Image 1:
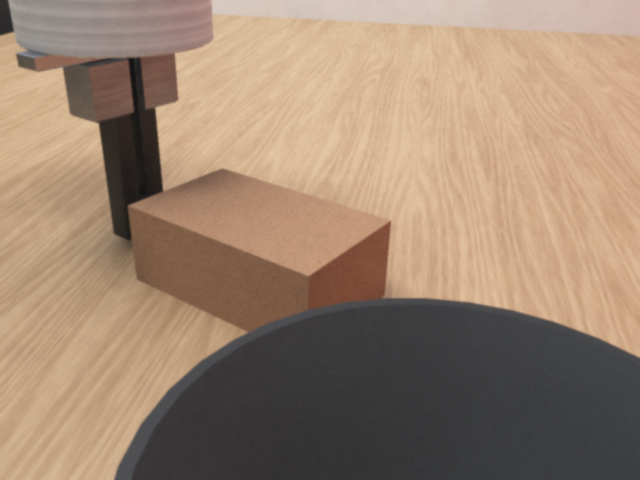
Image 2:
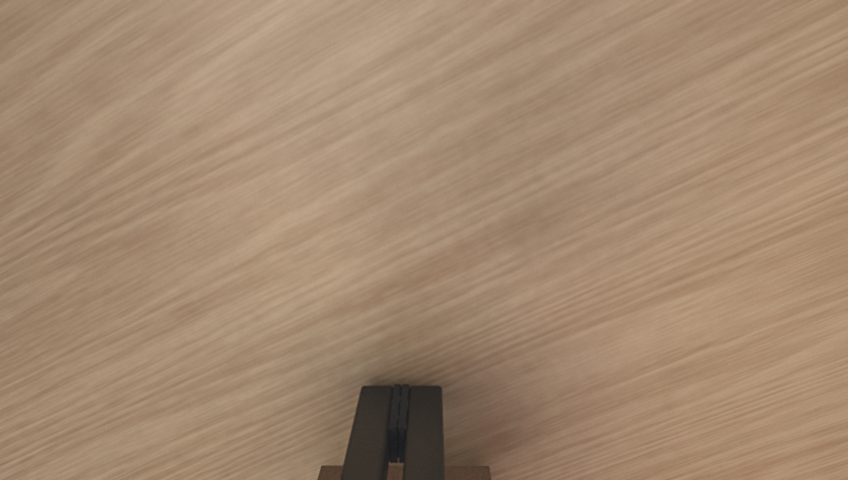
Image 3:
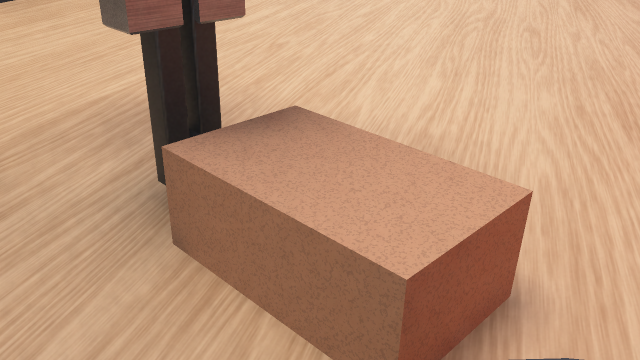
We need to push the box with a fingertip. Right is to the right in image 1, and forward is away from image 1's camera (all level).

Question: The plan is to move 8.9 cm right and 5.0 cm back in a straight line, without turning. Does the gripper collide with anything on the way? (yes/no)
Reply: yes
